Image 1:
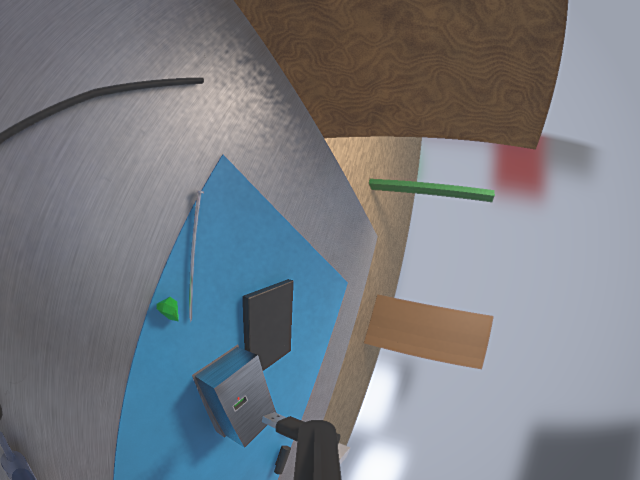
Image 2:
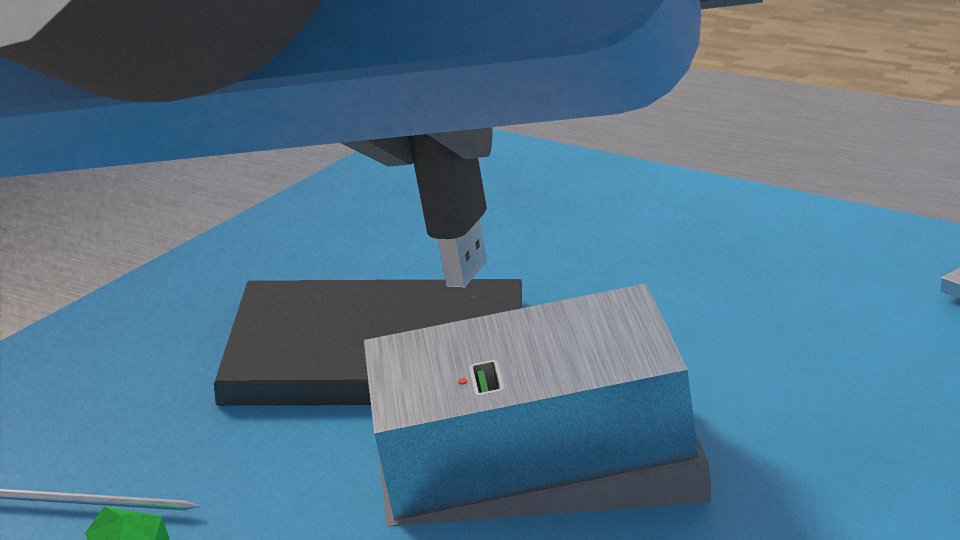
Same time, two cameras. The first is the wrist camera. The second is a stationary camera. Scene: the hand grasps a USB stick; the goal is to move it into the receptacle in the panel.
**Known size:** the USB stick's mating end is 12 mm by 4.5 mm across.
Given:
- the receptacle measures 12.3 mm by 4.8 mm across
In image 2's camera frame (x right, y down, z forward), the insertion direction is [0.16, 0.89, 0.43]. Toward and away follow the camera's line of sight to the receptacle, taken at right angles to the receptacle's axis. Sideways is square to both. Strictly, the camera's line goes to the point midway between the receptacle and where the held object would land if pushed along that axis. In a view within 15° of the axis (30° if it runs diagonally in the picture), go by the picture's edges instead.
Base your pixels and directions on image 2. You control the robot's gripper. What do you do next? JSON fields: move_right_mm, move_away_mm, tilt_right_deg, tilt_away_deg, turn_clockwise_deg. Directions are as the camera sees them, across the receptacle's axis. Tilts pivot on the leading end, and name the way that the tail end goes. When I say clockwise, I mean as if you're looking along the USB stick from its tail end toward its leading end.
{"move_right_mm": 0.0, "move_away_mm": -0.4, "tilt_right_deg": 0, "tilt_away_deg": 0, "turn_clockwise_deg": -30}

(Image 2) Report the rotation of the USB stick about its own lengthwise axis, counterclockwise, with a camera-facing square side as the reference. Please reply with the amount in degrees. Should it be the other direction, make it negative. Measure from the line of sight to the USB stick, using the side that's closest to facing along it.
-28

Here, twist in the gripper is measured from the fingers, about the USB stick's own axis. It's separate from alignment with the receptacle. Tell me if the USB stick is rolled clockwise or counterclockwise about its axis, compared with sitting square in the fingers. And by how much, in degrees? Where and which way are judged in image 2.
17 degrees clockwise
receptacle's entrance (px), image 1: [240, 403]
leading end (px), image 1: [268, 416]
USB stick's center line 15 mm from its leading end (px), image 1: [287, 425]
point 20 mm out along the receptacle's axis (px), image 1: [261, 414]
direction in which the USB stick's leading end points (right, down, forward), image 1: [-0.86, 0.01, 0.50]
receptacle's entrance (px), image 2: [486, 377]
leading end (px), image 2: [467, 274]
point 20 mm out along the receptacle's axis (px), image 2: [471, 296]
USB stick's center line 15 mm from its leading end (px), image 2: [455, 209]
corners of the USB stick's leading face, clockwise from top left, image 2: [468, 260], [488, 261], [465, 288], [445, 286]
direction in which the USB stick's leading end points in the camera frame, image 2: [0.16, 0.89, 0.43]
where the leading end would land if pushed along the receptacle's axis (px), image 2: [486, 376]
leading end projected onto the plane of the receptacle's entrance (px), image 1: [240, 403]
